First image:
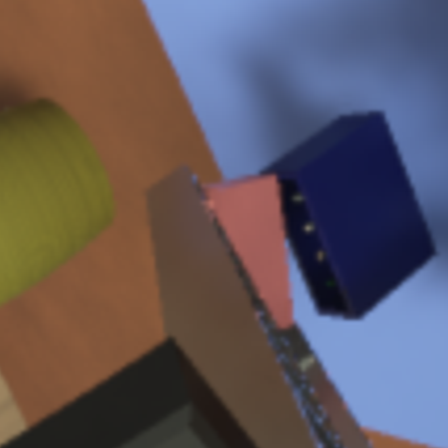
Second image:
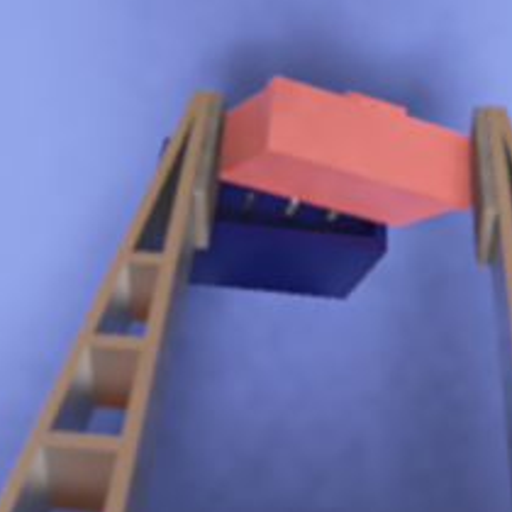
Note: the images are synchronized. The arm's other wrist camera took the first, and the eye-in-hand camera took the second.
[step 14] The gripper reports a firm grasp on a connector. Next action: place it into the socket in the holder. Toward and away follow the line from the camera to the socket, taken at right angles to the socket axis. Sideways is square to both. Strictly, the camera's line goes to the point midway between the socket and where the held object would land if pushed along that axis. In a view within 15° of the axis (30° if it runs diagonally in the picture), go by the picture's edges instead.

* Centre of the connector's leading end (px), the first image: (271, 249)
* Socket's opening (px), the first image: (308, 246)
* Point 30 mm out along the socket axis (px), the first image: (184, 335)
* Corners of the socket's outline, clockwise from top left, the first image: (266, 180), (295, 179), (349, 312), (319, 308)
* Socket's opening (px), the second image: (275, 194)
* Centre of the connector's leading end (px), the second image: (312, 171)
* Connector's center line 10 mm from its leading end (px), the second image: (352, 153)
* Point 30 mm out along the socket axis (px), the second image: (326, 101)
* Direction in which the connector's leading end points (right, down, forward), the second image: [-0.46, 0.34, 0.82]
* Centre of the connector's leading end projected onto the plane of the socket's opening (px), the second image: (301, 190)
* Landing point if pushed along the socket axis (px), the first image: (298, 230)
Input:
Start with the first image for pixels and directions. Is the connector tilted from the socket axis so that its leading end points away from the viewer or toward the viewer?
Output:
Away
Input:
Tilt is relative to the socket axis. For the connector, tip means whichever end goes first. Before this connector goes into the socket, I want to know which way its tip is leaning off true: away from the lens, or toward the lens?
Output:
Away from the lens
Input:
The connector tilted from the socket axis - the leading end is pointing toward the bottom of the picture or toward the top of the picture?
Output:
Down
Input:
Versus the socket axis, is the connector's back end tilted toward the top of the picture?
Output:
Yes
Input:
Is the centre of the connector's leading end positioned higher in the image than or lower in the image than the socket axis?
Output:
Higher
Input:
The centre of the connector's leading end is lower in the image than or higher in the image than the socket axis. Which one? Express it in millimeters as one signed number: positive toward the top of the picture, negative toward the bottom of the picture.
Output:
4
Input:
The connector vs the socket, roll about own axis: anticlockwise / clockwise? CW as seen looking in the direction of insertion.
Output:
Clockwise
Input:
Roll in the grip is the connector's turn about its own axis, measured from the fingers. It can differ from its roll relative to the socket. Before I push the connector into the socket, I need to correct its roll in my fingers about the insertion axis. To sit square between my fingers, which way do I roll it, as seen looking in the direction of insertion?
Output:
Counterclockwise
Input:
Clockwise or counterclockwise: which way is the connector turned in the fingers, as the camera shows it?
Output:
clockwise
